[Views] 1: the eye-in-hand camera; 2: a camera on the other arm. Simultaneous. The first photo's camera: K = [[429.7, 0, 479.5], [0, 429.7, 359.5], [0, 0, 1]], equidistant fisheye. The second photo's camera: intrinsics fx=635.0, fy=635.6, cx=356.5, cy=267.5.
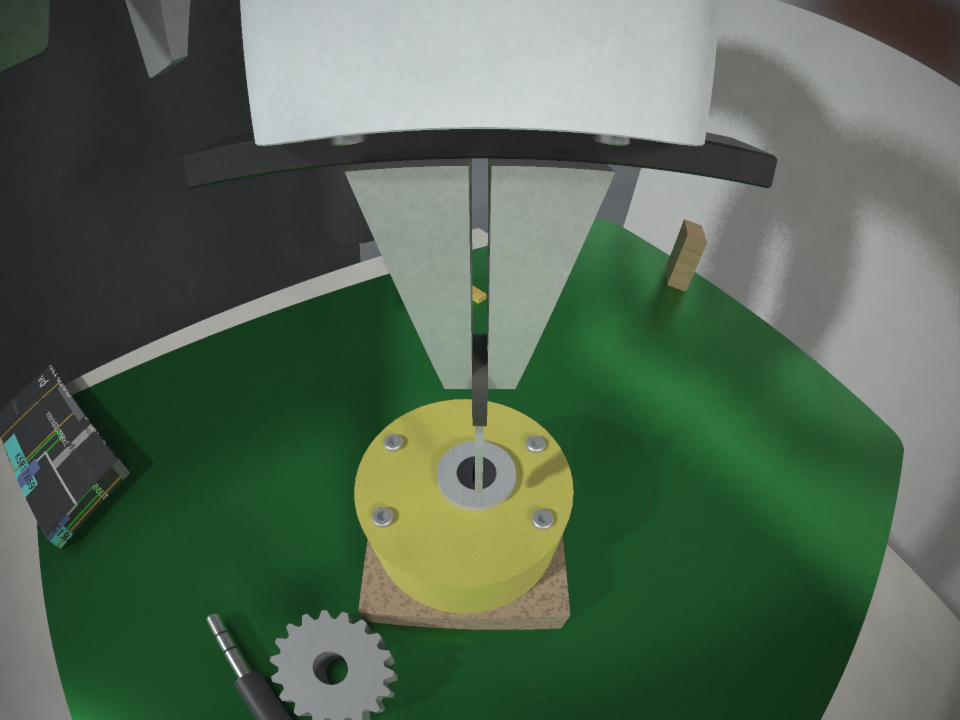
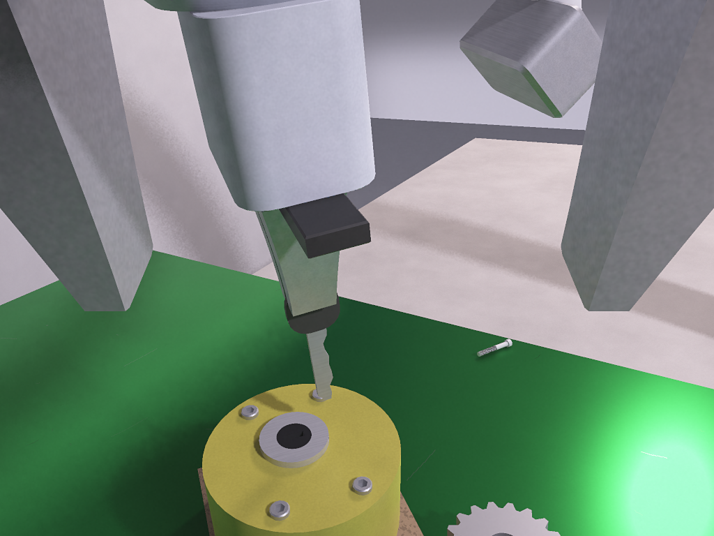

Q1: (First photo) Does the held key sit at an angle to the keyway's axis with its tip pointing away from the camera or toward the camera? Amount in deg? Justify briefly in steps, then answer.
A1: If it were straight, the held key would be seen about 29° from end-on
It's seen about 34° from end-on
Its rear end leans 34 - 29 = 5° away from the camera, so its tip points toward the camera
=> Toward, 5°
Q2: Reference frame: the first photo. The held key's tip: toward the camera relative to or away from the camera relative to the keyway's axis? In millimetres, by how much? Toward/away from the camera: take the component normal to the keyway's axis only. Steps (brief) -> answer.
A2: The first photo: tip at (478, 489), keyway at (476, 472)
The second photo: tip at (327, 397), keyway at (294, 435)
Let g be the gap along the axis, d the offset away from the first photo's camera, and s the offset to the right in the first photo
s ≈ 0.7 mm
In the first photo it looks -4.8 mm out along the axis: 0.52 g + 0.85 d = -4.8
In the second photo it looks 12.2 mm out along the axis: 0.72 g - 0.13 d + 0.69 s = 12.2
Solving: g = 13.7 mm, d = -14.1 mm
=> Toward, 14.1 mm
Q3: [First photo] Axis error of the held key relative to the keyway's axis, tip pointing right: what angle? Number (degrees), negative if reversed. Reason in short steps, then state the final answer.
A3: Tip at (478, 489)
50 mm back along its center line: (480, 346)
If it were straight, that would be at (480, 361)
The difference has a component of 0.6 px left
At about 5.05 px/mm, that's 0.6 / 5.05 = 0.1 mm
Its rear end leans asin(0.1 / 50) = 0° that way
=> 0
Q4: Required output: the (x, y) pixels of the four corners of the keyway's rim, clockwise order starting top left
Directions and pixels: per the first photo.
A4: (472, 462), (480, 462), (480, 482), (472, 482)
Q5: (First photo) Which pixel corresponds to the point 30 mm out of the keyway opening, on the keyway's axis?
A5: (477, 415)
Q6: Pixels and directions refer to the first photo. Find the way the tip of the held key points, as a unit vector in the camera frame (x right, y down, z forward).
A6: [-0.01, 0.78, 0.62]
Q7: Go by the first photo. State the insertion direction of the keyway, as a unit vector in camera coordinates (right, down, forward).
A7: [-0.01, 0.73, 0.69]
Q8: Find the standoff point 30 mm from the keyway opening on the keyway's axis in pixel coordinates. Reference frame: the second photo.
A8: (288, 372)
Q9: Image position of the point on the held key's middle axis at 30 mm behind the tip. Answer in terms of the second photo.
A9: (316, 333)
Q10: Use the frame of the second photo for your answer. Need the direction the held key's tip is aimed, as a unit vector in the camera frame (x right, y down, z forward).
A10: [0.10, 0.85, 0.52]
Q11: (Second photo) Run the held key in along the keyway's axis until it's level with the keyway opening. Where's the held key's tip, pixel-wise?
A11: (329, 425)
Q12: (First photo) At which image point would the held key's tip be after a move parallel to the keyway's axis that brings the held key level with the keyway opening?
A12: (478, 510)
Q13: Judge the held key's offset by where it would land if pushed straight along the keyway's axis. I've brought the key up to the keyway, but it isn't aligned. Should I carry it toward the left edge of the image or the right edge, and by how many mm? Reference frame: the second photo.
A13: The left edge, 13.6 mm
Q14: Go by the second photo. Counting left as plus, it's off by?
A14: -13.6 mm
